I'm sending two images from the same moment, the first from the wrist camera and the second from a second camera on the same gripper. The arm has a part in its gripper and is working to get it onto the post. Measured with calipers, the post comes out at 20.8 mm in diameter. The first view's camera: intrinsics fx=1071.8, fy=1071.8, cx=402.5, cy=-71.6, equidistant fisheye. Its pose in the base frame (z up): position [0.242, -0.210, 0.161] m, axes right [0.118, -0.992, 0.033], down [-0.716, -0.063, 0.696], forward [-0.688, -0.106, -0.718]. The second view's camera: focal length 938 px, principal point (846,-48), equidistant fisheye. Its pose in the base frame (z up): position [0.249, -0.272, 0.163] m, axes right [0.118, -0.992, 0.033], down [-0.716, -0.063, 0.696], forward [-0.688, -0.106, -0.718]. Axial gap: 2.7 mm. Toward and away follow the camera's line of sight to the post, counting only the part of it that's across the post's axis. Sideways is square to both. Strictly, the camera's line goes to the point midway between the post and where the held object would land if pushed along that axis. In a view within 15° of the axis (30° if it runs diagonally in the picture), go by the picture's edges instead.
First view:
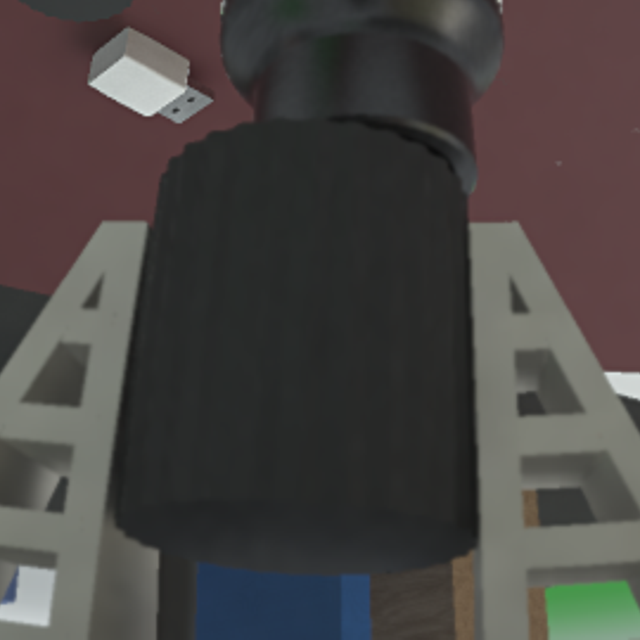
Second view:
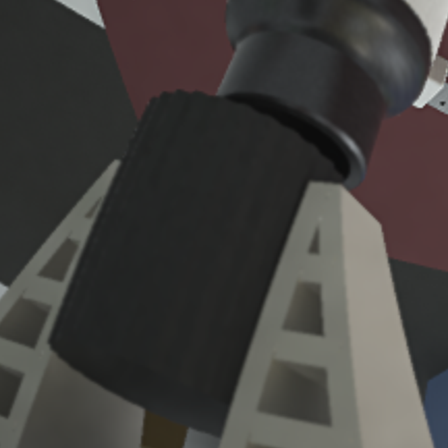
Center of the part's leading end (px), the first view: (312,205)
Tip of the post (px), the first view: (363,184)
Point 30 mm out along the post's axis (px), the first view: (369,505)
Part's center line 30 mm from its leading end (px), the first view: (296,536)
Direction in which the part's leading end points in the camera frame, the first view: [0.00, -0.70, 0.71]
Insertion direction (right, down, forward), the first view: [-0.03, -0.70, 0.72]
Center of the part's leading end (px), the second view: (244,160)
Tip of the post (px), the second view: (285,149)
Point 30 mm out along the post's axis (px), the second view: (211,381)
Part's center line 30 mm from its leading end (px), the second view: (163,393)
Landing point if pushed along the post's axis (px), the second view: (252,142)
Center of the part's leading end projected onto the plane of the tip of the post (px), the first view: (313,179)
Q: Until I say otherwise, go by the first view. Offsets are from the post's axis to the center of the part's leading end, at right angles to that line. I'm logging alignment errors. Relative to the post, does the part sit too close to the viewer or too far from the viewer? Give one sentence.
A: It sits too close to the viewer.
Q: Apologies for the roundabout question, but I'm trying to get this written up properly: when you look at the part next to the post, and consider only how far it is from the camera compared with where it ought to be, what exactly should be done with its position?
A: Move it farther from the camera
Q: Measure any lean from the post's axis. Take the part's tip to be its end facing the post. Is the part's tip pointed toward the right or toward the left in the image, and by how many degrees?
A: Toward the right, 2°
